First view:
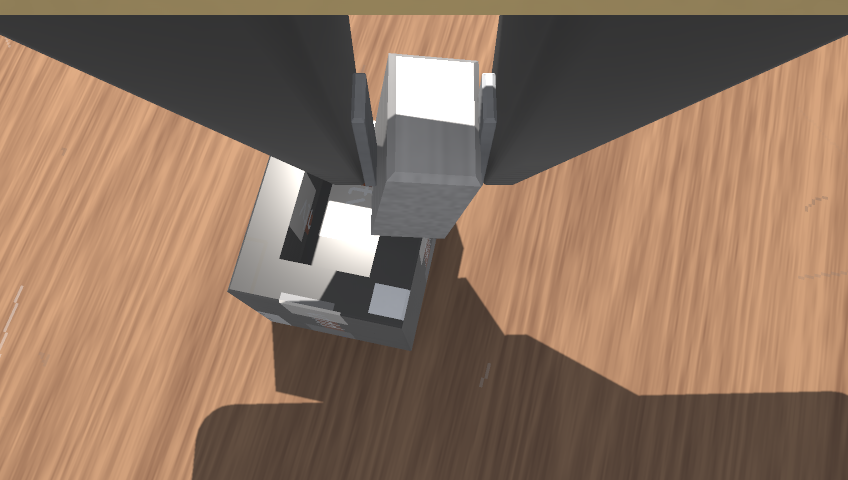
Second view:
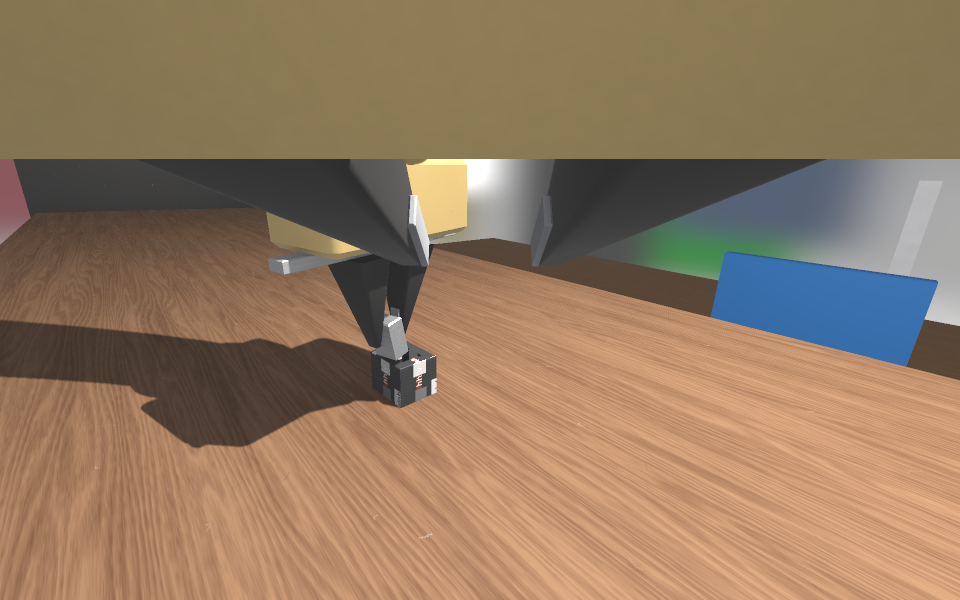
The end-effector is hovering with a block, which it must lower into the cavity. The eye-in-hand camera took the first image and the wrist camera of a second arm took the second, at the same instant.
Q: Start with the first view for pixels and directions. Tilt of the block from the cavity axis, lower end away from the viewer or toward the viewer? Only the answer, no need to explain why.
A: Away
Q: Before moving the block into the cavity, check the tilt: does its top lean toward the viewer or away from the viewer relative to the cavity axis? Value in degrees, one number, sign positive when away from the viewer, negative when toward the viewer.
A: -5.4
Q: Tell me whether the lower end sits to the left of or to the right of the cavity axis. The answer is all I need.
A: Right
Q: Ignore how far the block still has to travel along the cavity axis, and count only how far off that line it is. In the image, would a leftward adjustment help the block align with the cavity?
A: Yes
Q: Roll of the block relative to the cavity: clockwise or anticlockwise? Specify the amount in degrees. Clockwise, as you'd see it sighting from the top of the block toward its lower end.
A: 12.3° anticlockwise
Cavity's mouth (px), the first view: (339, 209)
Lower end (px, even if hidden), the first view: (407, 187)
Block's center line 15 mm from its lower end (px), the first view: (423, 146)
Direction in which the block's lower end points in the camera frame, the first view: [-0.16, 0.26, 0.95]
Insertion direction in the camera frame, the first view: [0.04, 0.30, 0.95]
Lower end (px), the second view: (392, 353)
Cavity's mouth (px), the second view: (403, 353)
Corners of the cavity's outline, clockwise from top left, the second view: (385, 351), (403, 345), (421, 355), (402, 362)
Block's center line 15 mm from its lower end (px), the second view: (387, 332)
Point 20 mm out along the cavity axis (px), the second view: (402, 323)
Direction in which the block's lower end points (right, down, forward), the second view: [0.10, 0.90, 0.43]
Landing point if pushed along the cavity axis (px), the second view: (393, 360)
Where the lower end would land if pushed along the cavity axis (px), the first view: (409, 197)
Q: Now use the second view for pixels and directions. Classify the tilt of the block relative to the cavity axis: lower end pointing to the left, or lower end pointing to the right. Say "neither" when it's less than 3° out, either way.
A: Right
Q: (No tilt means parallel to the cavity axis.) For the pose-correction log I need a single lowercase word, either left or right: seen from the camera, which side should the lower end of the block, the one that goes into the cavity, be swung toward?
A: left
